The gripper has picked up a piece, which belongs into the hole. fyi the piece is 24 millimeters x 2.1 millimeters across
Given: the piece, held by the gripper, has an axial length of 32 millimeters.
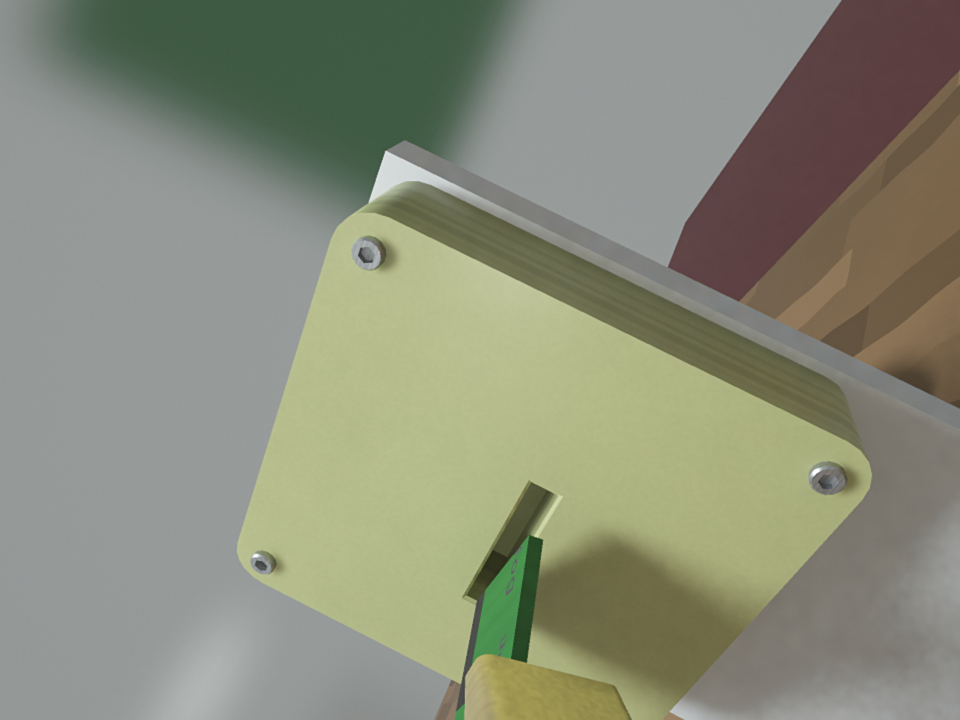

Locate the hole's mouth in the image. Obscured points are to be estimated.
(509, 550)
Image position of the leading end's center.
(507, 571)
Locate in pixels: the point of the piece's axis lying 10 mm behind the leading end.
(496, 637)
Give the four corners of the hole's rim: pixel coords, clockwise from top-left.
(530, 484), (558, 497), (489, 609), (465, 597)
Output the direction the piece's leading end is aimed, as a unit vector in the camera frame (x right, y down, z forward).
[0.17, -0.72, 0.67]
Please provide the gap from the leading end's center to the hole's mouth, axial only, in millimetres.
4
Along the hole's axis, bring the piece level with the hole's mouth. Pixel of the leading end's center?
(512, 555)
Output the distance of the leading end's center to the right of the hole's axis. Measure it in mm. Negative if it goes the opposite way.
1
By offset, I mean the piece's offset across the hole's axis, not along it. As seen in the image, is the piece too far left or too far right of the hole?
Too far right
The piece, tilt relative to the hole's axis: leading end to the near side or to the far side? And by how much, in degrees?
18 degrees to the near side
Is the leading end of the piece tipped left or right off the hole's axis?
Left
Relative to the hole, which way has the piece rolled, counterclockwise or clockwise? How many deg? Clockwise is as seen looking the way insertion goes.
0 degrees
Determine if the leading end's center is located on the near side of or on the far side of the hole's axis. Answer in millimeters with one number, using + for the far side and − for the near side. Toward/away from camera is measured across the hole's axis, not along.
1
